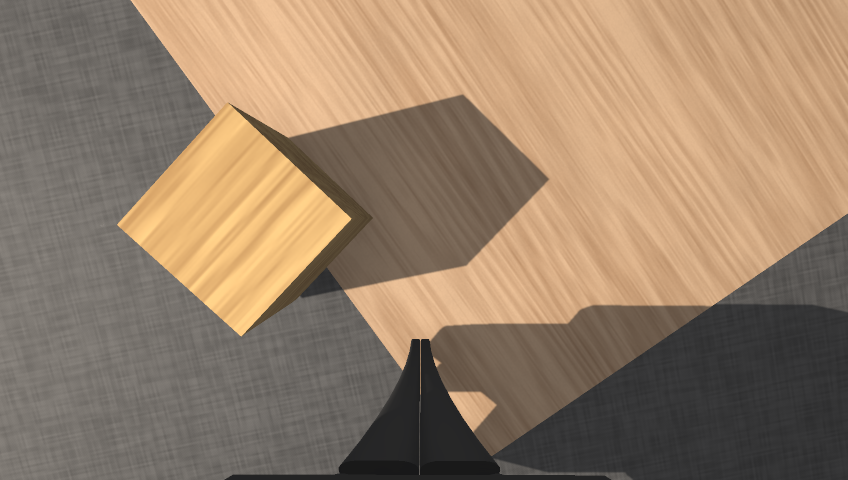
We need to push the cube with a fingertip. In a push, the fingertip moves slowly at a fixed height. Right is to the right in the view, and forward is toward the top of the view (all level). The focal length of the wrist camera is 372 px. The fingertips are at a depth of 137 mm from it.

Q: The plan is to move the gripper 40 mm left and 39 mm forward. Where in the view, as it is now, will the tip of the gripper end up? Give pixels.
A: [309, 240]

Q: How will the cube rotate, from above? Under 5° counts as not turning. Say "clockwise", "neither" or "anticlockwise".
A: neither

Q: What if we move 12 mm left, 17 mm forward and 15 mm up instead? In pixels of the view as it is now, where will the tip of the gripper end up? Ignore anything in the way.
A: [383, 311]

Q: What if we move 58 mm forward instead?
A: [420, 188]

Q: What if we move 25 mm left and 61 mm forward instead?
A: [350, 180]
